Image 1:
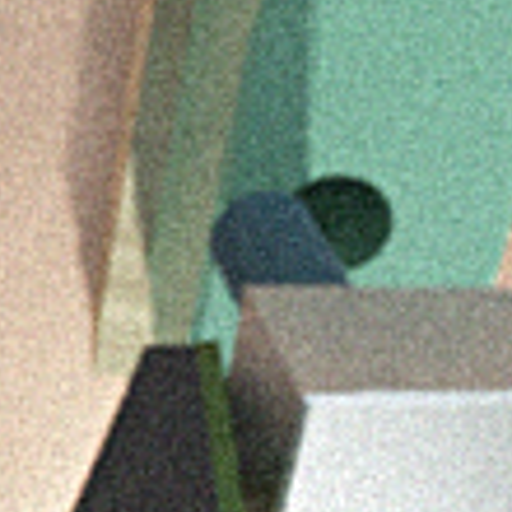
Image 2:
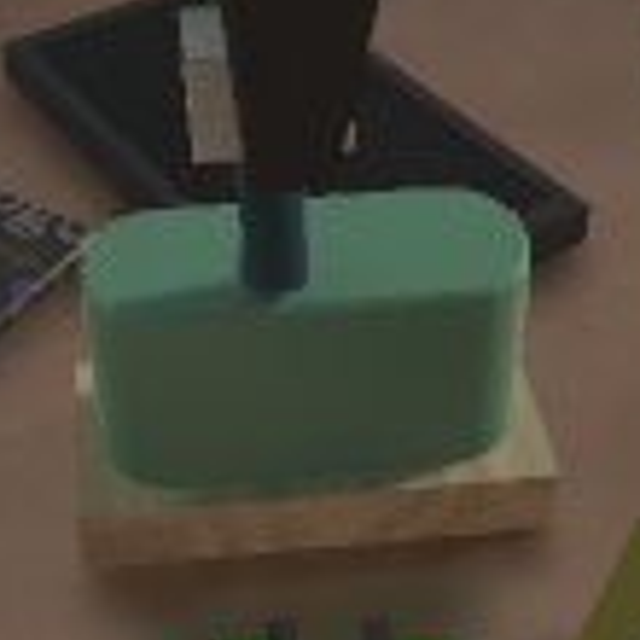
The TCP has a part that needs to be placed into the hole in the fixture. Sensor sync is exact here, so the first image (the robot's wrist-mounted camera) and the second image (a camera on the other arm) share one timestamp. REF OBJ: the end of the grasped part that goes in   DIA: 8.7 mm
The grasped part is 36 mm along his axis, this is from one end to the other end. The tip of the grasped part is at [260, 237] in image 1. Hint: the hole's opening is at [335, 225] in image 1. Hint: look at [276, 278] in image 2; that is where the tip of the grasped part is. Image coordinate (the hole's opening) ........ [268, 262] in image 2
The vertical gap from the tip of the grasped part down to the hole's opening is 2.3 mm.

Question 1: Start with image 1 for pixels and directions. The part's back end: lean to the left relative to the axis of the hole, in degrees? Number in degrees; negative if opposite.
-10.8

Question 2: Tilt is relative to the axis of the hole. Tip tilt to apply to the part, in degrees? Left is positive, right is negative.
-10.8°

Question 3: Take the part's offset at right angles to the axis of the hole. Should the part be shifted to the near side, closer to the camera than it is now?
No

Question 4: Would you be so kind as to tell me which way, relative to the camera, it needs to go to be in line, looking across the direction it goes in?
Away from the camera

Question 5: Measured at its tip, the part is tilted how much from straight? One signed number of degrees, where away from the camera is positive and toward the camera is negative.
-3.3°

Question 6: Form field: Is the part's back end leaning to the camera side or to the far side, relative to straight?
The back end leans 3.3° to the far side.

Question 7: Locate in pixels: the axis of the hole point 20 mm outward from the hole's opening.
[370, 365]

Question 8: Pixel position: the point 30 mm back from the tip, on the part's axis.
[387, 465]

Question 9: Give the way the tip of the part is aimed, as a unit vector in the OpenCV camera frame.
[-0.21, -0.52, 0.83]

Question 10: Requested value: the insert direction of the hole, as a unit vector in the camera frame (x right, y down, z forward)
[-0.02, -0.52, 0.86]

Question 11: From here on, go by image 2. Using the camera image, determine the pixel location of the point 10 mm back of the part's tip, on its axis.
[272, 212]

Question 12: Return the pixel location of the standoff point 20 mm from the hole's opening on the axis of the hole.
[264, 144]

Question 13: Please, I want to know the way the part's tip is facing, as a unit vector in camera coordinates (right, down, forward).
[0.06, 0.88, 0.46]

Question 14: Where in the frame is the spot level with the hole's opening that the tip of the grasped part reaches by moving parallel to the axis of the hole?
[277, 291]

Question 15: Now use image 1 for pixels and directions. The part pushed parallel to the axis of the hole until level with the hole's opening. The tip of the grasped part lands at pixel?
[258, 222]
